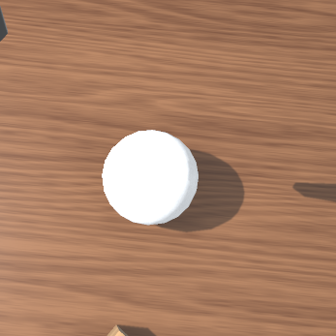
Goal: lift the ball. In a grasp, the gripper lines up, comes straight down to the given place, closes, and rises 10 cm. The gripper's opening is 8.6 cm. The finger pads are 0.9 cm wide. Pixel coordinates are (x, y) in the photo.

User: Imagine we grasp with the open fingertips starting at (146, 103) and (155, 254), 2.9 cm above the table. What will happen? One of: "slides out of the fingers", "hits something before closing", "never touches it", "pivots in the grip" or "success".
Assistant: success
